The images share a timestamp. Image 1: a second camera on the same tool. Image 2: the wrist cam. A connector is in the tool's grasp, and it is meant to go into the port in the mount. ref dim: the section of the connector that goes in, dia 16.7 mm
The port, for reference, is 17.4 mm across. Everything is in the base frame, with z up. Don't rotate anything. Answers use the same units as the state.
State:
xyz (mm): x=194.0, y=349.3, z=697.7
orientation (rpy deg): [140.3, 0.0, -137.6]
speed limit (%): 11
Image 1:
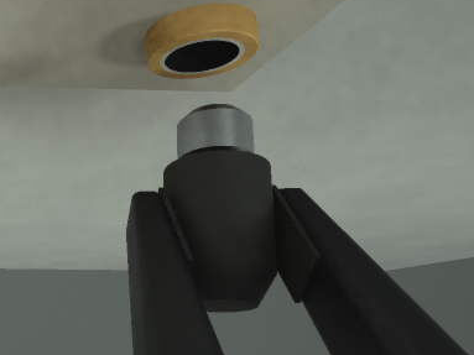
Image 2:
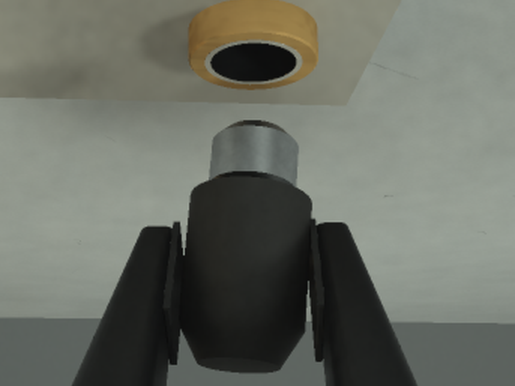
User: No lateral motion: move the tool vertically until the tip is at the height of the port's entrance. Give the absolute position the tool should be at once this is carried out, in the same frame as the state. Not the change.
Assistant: x=194.0, y=349.3, z=681.3
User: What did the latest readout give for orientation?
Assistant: [140.3, 0.0, -137.6]
